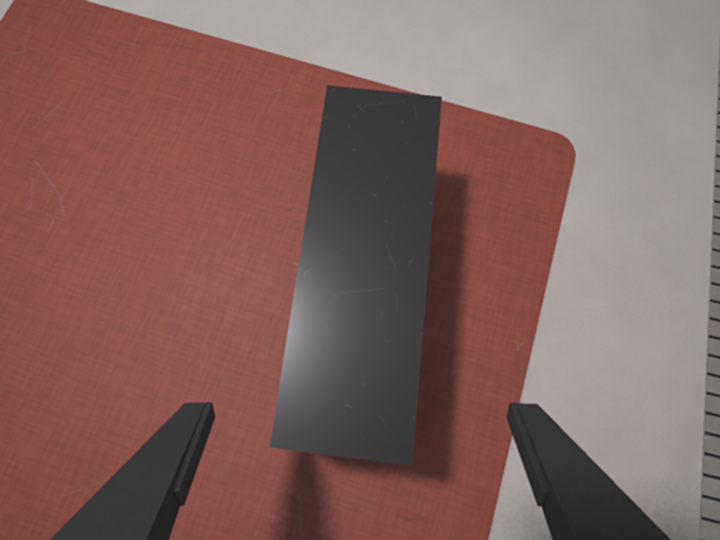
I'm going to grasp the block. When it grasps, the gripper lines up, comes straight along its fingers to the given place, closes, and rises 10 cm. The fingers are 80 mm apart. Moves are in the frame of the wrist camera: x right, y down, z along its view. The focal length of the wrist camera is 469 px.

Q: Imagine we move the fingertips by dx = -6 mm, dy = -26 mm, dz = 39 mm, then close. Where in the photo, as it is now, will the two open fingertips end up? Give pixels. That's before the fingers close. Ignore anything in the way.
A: (231, 302) and (456, 303)

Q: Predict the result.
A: It's held firmly, and lifts cleanly.
